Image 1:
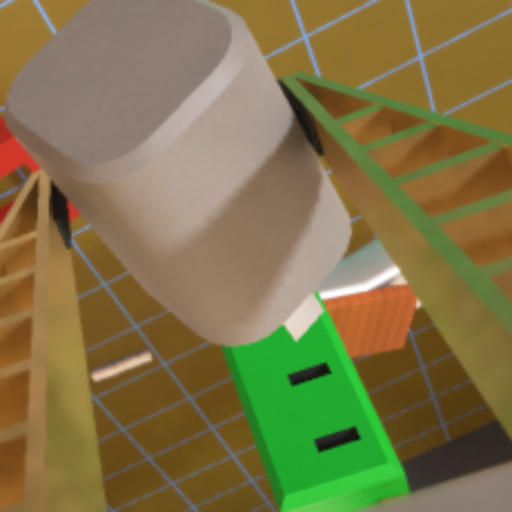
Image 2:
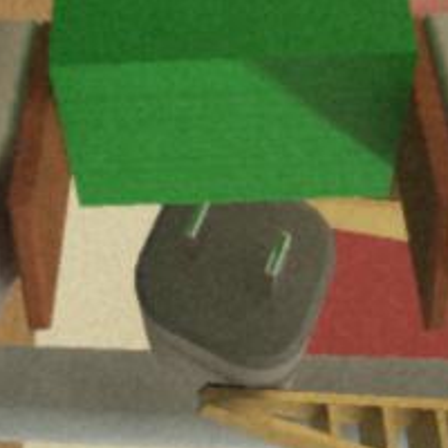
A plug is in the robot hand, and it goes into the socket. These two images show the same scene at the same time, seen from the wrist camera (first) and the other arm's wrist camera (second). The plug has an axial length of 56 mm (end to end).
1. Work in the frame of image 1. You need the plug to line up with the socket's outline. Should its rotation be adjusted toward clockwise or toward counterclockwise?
It should be adjusted toward clockwise.
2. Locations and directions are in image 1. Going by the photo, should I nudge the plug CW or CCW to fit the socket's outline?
Nudge it 27° CW.
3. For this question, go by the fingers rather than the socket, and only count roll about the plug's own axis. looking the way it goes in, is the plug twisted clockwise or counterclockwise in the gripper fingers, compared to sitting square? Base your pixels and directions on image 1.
counterclockwise
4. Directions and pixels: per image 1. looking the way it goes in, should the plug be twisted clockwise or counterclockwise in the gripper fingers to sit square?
clockwise
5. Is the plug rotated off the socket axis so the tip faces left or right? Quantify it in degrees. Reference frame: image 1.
right, 9°
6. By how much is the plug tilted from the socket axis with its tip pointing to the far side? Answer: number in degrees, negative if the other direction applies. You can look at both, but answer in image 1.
0
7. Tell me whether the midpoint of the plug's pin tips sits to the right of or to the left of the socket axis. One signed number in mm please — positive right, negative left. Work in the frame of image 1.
-2
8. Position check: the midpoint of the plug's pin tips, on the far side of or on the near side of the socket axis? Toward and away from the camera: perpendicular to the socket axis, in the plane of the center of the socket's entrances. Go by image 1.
far side
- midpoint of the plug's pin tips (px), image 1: (276,302)
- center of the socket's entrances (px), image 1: (322,405)
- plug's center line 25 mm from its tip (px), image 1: (214,212)
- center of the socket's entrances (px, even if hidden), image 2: (263,148)
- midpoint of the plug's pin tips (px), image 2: (237,233)
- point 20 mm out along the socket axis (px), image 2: (260,217)
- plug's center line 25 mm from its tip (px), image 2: (234,274)
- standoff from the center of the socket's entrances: 28 mm
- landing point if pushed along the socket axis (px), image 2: (238,139)
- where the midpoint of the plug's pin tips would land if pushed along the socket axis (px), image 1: (308,392)
